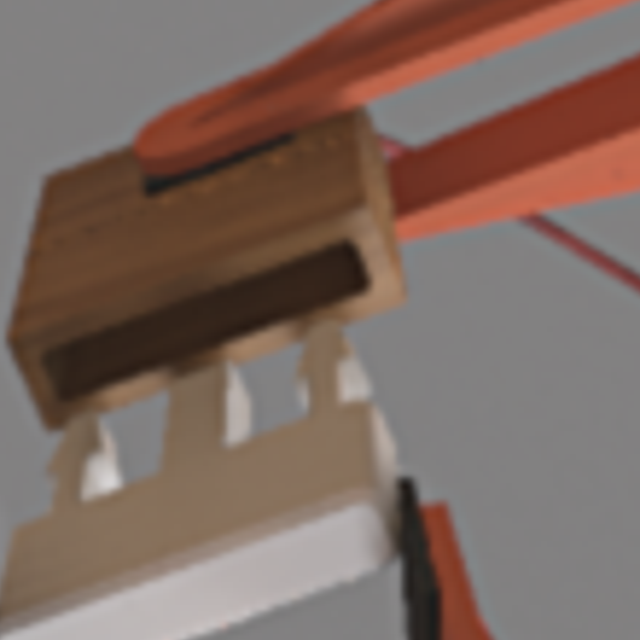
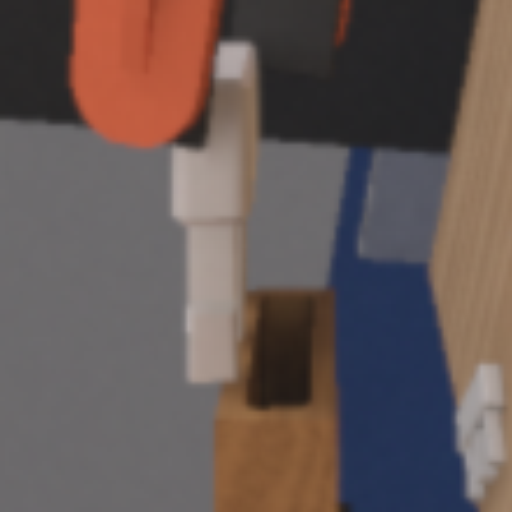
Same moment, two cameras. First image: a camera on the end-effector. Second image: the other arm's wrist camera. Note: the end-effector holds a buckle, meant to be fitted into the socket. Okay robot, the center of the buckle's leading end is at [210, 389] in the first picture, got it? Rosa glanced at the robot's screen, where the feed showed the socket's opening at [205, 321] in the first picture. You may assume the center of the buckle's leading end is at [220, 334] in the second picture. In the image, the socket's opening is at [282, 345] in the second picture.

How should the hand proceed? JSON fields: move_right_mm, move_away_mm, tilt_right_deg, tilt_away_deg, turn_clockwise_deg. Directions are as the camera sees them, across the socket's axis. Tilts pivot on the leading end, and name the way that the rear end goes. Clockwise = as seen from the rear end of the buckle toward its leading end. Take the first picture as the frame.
{"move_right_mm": -0.8, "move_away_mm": -8.0, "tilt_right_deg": 2, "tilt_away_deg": -1, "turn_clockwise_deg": 2}

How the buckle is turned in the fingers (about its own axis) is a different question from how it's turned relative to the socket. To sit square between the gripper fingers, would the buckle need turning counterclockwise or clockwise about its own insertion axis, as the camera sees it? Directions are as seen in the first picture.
Clockwise

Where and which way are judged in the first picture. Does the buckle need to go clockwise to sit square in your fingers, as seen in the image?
Yes
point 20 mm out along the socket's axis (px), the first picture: [201, 430]
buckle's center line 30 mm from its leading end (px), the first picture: [195, 575]
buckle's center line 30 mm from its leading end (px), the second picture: [219, 85]
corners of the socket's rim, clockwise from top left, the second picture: [260, 295], [314, 294], [310, 408], [242, 409]
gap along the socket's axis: 0.6 mm
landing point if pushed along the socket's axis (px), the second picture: [220, 339]
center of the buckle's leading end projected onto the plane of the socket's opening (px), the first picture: [210, 386]

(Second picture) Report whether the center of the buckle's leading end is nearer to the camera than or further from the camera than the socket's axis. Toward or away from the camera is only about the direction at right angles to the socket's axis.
further

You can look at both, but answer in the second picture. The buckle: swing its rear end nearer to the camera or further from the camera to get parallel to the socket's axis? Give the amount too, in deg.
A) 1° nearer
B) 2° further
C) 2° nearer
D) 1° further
C

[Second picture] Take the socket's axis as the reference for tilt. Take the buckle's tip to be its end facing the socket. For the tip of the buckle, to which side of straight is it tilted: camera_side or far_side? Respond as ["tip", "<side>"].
["tip", "camera_side"]
